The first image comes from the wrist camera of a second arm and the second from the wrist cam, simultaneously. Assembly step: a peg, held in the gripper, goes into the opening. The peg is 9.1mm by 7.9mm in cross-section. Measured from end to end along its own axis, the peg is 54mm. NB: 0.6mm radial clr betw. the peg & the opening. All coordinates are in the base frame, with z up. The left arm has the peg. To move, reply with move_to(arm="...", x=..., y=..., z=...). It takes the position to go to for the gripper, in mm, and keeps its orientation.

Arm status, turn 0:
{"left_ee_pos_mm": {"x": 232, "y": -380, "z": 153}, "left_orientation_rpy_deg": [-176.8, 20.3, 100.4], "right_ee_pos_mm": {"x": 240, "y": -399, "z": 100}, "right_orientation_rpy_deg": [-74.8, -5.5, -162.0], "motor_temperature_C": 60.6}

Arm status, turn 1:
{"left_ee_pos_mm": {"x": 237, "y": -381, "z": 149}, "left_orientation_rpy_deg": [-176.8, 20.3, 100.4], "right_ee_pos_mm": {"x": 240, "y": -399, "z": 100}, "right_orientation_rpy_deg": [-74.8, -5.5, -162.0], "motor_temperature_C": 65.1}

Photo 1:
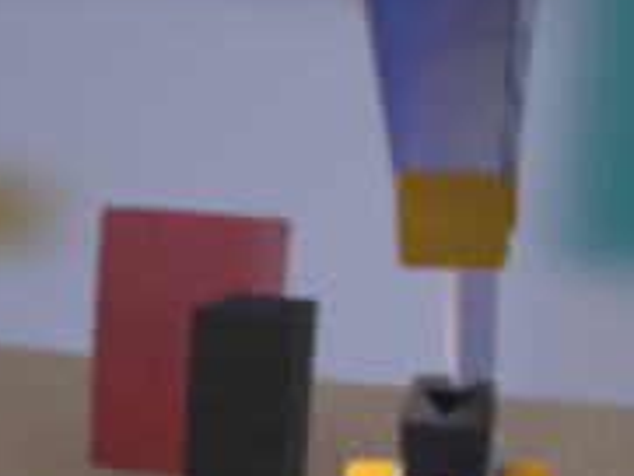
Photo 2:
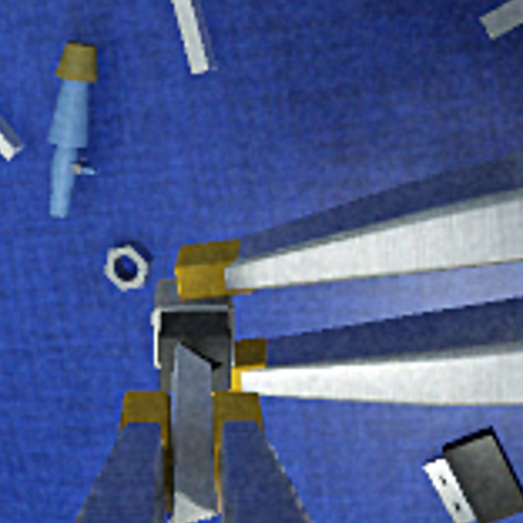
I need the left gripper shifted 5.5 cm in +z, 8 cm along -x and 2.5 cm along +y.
move_to(arm="left", x=157, y=-356, z=204)
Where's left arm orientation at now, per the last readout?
[-176.8, 20.3, 100.4]
